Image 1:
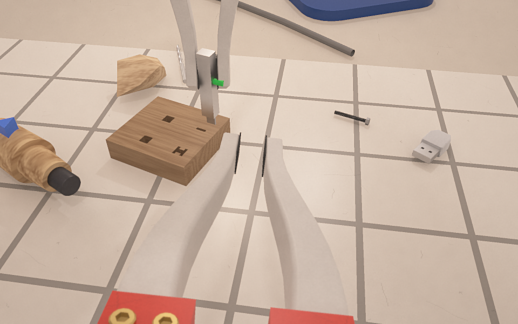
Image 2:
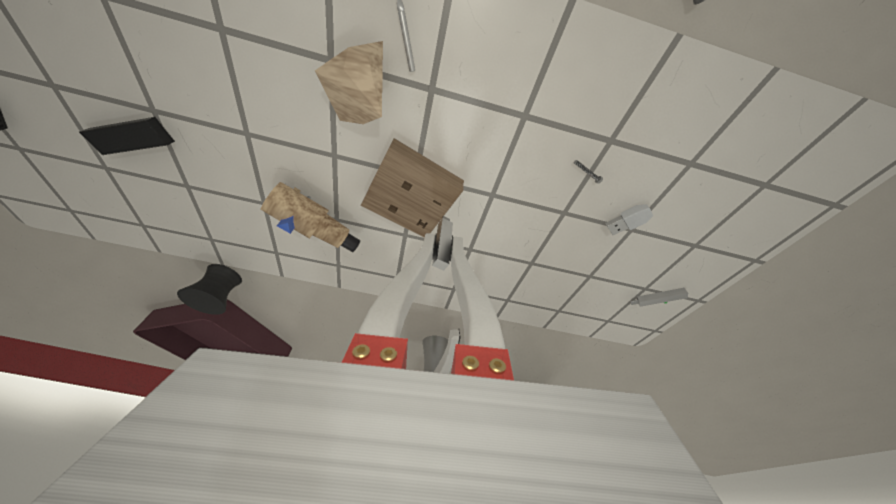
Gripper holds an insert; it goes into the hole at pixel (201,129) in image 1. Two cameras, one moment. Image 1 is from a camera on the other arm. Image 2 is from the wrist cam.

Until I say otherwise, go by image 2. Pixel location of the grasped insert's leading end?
[446, 217]
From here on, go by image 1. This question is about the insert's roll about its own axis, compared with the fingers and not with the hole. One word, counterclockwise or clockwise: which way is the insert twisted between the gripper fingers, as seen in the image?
clockwise
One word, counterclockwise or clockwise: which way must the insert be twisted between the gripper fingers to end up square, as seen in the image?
counterclockwise
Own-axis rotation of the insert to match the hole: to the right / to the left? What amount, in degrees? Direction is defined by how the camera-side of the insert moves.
Unclear from this view: somewhere between 27.0 degrees left and 6.0 degrees right. A closer look or another angle would help.
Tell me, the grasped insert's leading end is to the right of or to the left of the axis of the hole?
Right
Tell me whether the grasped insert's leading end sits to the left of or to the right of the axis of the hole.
Right
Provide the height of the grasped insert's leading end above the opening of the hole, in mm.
9.1
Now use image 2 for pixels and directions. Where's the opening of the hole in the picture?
[437, 202]
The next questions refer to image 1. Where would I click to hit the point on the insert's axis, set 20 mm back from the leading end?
[209, 94]
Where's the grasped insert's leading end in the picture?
[211, 123]
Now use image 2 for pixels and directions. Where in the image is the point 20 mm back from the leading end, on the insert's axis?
[444, 236]
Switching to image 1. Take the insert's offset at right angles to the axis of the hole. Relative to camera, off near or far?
Near
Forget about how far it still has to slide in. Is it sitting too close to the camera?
Yes
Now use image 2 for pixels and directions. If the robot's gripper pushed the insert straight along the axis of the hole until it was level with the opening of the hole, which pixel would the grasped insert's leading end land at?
[446, 210]
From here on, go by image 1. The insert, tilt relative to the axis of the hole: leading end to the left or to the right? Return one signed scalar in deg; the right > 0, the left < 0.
0.0
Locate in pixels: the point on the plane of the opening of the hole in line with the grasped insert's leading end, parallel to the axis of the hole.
[212, 135]
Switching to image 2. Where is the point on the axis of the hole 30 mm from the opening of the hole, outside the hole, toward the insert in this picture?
[433, 229]
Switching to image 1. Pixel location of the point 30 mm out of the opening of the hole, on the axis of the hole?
[196, 88]
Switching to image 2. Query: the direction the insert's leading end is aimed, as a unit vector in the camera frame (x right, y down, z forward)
[0.06, -0.69, 0.72]
